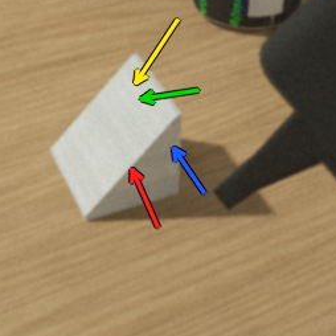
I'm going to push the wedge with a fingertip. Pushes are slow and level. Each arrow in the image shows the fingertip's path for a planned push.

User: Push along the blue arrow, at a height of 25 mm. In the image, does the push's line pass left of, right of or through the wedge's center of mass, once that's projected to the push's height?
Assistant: Right of it

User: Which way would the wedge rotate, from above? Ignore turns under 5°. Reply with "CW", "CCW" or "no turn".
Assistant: CCW
